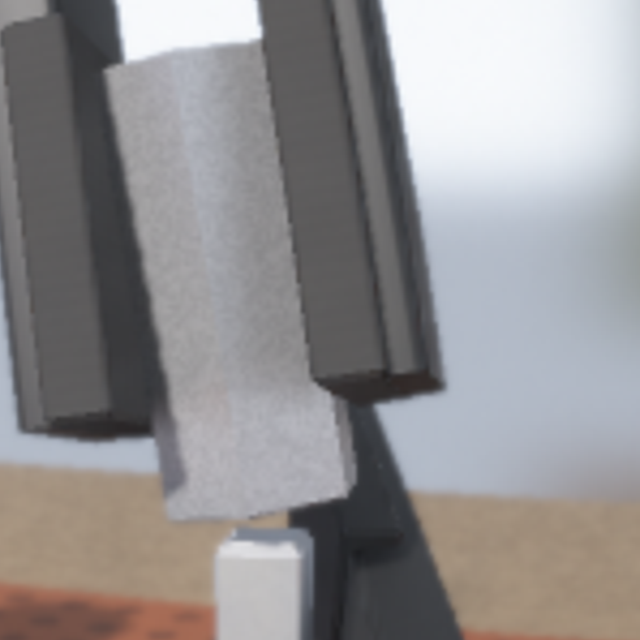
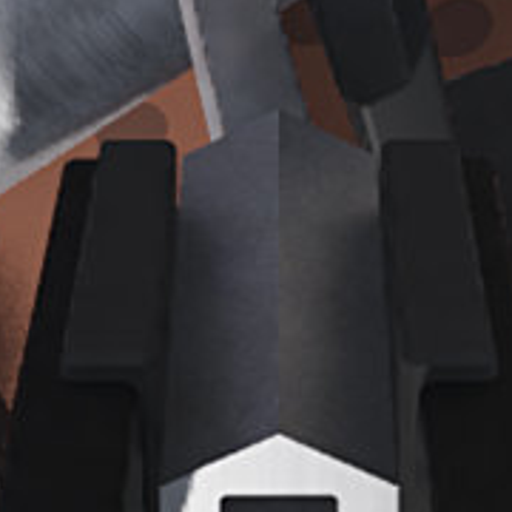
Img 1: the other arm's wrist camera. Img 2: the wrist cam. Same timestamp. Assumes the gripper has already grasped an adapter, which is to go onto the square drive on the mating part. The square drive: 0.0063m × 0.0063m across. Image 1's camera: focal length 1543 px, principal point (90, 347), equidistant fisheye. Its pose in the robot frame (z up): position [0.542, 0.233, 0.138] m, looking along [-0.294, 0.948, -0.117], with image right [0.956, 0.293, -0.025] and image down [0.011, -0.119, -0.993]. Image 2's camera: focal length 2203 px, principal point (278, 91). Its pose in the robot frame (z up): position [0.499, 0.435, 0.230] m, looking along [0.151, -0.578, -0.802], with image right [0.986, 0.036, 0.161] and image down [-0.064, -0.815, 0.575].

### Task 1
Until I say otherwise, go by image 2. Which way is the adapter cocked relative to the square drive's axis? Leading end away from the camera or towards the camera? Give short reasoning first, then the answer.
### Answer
If it were straight, the adapter would be seen about 39° from end-on
It's seen about 35° from end-on
Its rear end leans 39 - 35 = 4° towards the camera, so its leading end points away from the camera
Final answer: away
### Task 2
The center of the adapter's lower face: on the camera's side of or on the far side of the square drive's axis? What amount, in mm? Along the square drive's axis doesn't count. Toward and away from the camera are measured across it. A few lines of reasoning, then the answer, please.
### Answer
Image 2: leading end at (278, 199), square drive at (276, 194)
Image 1: leading end at (265, 502), square drive at (265, 535)
Let g be the gap along the axis, d the offset away from image 2's camera, and s the offset to the right in image 2
s ≈ 0.1 mm
In image 2 it looks 0.3 mm out along the axis: 0.63 g + 0.77 d = 0.3
In image 1 it looks 2.4 mm out along the axis: 0.97 g - 0.24 d + 0.01 s = 2.4
Solving: g = 2.1 mm, d = -1.4 mm
Final answer: camera's side, 1.4 mm
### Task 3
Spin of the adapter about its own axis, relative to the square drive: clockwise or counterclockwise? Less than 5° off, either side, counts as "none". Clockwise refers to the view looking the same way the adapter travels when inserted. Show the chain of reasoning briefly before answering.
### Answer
Across its leading end, its midline runs from (183, 199) to (374, 199)
Matched to the square drive, that would run from (183, 199) to (374, 199)
So it's rolled about 0°
Final answer: none
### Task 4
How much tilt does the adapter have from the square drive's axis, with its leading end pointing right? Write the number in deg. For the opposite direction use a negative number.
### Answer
+8
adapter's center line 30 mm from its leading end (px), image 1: (198, 98)
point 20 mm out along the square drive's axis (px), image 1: (262, 259)
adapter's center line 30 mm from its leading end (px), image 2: (278, 502)
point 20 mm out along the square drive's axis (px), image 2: (327, 390)
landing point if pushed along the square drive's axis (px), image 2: (273, 180)
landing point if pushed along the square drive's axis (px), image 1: (265, 530)
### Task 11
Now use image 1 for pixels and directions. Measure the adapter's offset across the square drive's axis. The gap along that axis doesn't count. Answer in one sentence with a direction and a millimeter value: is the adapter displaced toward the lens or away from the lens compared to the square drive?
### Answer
It is displaced 1.3 mm away from the lens.
